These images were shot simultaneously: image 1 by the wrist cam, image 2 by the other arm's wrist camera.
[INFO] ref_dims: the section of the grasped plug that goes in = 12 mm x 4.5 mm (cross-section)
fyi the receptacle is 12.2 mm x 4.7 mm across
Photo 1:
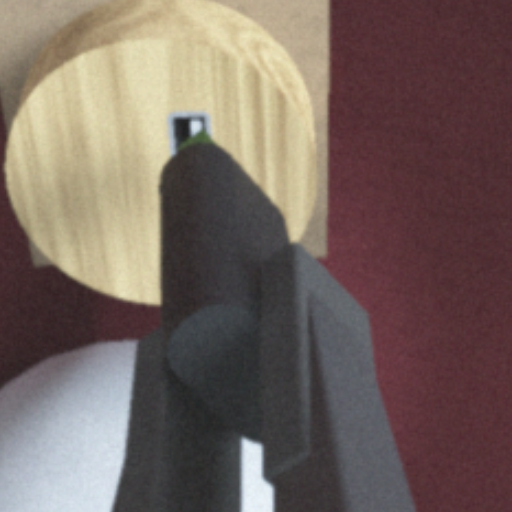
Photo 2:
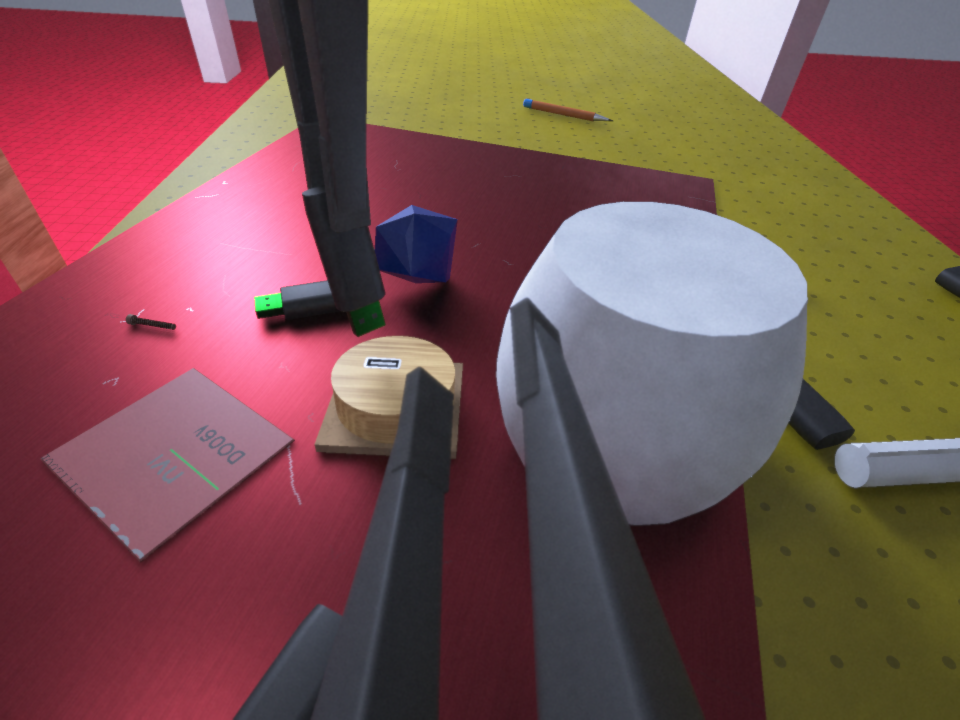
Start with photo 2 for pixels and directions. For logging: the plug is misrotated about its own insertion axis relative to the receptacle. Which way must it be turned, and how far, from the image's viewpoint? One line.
clockwise 36.9 degrees

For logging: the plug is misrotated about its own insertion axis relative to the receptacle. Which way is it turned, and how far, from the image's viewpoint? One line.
counterclockwise 36.9 degrees

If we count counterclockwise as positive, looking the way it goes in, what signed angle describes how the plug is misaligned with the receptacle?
36.9°

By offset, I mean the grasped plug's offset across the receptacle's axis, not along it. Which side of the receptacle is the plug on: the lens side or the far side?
the far side

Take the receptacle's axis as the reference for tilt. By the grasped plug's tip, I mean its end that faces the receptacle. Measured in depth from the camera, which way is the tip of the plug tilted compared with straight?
Toward the camera

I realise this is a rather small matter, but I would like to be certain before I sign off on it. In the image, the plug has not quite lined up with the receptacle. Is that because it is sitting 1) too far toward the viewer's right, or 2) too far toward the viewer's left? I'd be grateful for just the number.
2

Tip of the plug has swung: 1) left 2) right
2

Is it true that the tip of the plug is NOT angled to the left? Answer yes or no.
yes

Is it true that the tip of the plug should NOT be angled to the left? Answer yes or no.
no
